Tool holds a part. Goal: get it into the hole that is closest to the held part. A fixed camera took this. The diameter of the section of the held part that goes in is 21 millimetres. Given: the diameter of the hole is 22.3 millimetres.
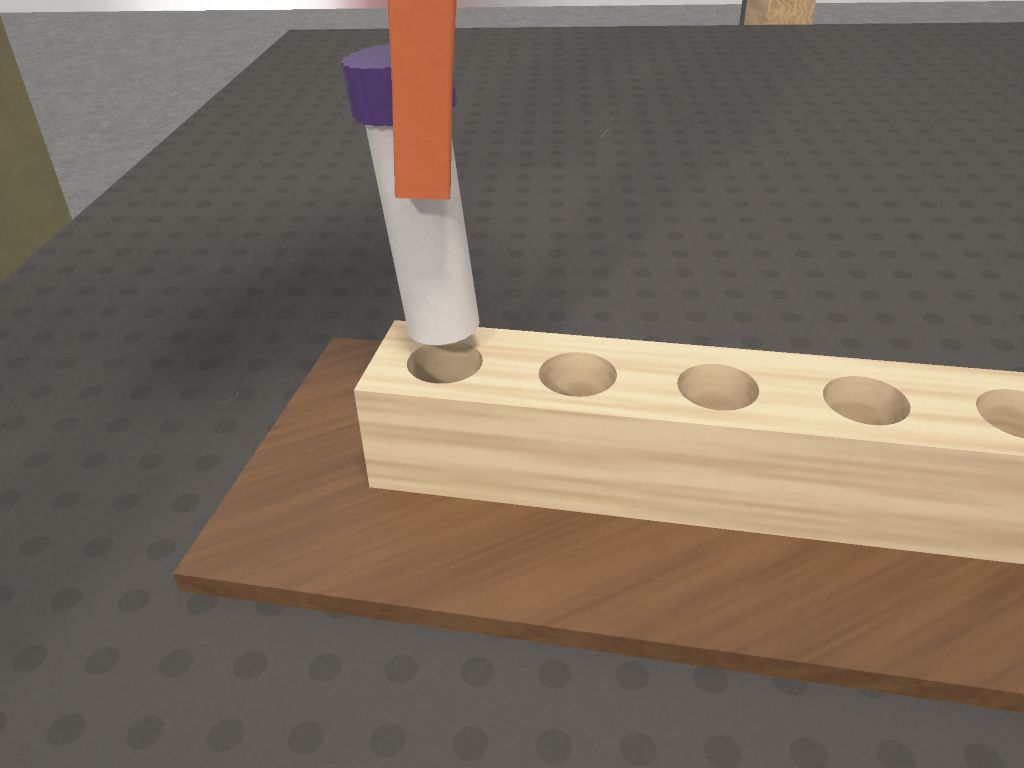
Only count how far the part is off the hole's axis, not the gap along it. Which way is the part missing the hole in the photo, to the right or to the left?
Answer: It's missing it to the right.

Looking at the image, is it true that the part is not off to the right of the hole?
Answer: No

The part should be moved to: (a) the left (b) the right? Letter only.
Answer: a

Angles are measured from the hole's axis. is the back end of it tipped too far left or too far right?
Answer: left

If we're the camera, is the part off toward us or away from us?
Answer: away from us

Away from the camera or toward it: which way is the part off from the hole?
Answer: away
